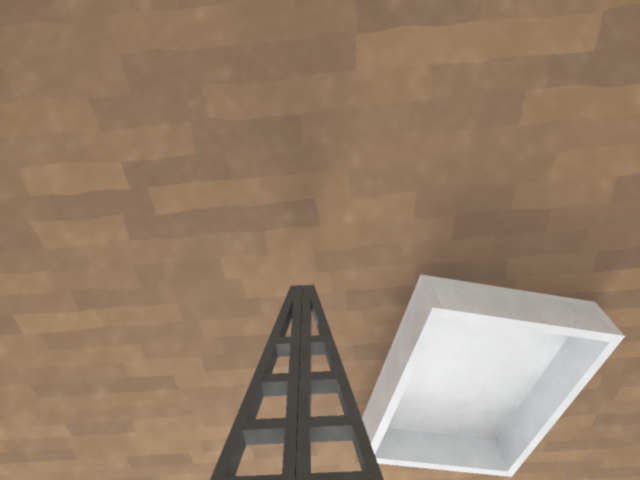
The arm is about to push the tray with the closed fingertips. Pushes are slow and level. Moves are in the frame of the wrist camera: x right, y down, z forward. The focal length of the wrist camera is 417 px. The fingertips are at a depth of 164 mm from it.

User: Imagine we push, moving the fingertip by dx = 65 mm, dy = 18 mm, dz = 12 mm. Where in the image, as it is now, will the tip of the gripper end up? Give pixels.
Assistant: (458, 329)

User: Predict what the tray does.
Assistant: It slides, and turns clockwise by about 15° (seen from above).
